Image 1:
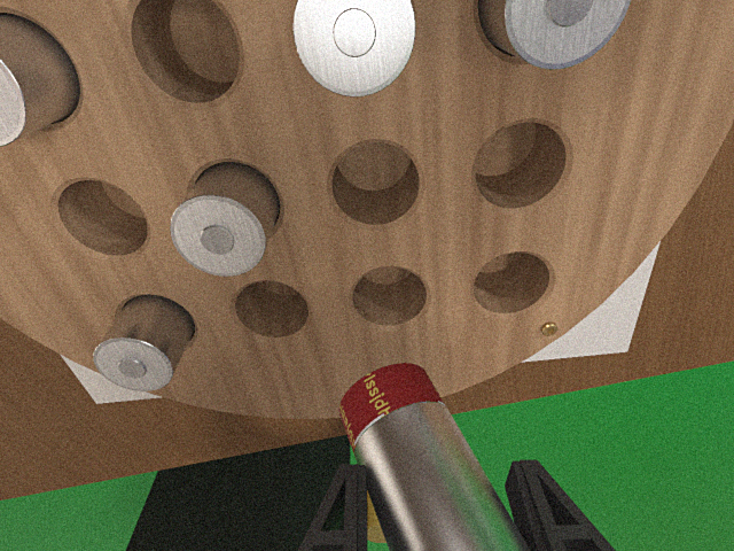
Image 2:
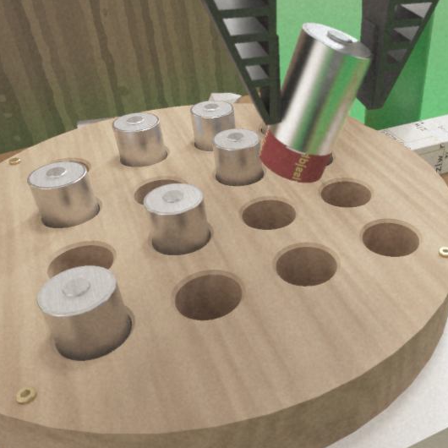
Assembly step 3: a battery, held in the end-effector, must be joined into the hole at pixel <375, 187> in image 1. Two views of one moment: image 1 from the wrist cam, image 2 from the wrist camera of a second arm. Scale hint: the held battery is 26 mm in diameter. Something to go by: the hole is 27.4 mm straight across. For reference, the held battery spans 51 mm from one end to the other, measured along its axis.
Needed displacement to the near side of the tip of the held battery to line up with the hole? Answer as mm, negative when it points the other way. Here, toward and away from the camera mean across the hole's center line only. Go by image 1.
39
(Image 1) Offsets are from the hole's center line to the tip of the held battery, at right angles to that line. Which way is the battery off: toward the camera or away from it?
Away from the camera, 39 mm.
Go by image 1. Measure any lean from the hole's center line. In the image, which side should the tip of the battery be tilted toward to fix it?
Right
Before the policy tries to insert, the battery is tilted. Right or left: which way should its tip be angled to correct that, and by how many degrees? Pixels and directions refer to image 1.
Right, 19 degrees
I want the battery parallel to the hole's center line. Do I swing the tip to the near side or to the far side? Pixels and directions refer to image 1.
Far side
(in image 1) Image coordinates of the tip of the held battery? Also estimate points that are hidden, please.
(384, 394)
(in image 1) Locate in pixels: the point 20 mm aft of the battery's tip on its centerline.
(415, 462)
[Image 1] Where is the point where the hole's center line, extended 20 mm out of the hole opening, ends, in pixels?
(378, 217)
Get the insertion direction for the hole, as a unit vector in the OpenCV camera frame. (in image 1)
[-0.01, -0.57, 0.82]
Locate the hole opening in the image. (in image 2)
(269, 212)
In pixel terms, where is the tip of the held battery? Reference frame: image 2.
(290, 164)
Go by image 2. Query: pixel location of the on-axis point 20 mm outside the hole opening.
(266, 177)
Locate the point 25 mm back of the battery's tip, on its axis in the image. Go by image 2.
(313, 106)
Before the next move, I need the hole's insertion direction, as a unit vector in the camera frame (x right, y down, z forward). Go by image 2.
[-0.02, 0.79, 0.62]
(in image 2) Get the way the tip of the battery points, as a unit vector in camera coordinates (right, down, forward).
[-0.37, 0.75, 0.55]
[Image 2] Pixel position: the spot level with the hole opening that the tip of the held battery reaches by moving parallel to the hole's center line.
(293, 258)
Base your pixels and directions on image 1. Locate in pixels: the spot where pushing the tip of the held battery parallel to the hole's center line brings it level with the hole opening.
(378, 289)
